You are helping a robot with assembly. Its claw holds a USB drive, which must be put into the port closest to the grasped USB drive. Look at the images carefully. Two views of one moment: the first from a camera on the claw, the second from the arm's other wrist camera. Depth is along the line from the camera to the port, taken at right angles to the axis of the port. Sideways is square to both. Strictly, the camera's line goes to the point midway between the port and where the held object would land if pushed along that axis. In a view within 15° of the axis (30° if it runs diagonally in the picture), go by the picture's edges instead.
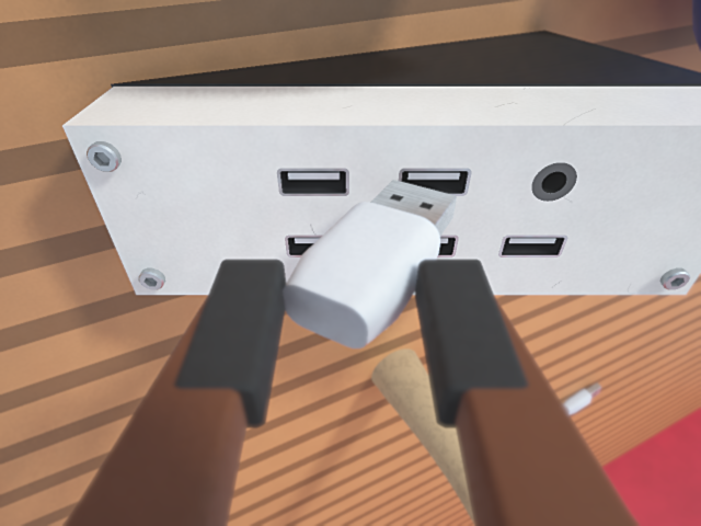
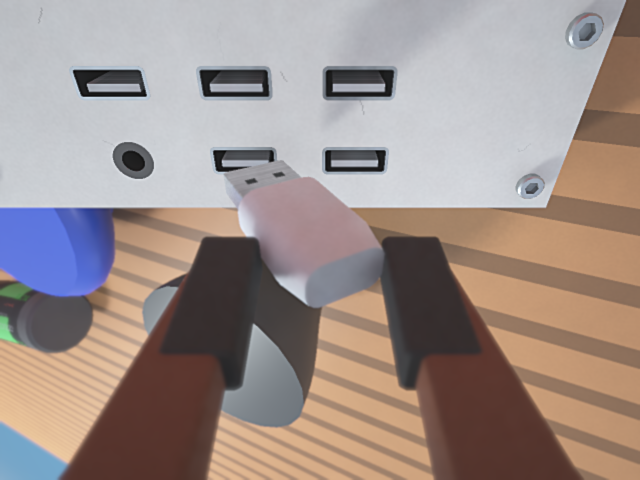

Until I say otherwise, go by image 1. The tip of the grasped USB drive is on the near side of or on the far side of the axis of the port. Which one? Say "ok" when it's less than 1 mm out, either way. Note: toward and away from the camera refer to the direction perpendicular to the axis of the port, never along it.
near side
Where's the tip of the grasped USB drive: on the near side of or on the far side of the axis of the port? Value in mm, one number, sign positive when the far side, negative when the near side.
-1
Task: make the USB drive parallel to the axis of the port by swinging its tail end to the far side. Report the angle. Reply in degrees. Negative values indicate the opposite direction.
11
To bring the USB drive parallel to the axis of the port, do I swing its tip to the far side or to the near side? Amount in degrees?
near side, 11 deg
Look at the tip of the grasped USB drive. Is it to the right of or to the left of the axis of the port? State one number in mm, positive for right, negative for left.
-3
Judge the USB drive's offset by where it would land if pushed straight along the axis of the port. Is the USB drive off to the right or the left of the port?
It's off to the left.
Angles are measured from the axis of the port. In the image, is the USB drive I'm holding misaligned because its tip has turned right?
Yes
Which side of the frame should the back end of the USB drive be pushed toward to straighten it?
Right
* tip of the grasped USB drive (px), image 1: (422, 198)
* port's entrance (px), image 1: (433, 182)
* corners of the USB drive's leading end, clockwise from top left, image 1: (392, 178), (457, 195), (453, 218), (391, 200)
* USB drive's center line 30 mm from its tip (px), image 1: (336, 301)
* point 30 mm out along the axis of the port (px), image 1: (466, 291)
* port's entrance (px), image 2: (244, 160)
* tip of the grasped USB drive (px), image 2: (254, 176)
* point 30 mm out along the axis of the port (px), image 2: (211, 249)
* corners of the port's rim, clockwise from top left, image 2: (212, 149), (273, 149), (275, 171), (216, 171)
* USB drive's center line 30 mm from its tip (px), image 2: (334, 264)
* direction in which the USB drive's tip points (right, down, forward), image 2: [-0.49, -0.52, 0.70]
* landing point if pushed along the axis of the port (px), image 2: (258, 162)
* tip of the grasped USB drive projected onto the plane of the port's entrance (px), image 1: (418, 180)
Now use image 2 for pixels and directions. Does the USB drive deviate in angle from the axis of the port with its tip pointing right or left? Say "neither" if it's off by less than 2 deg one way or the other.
left
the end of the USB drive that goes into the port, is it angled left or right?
left
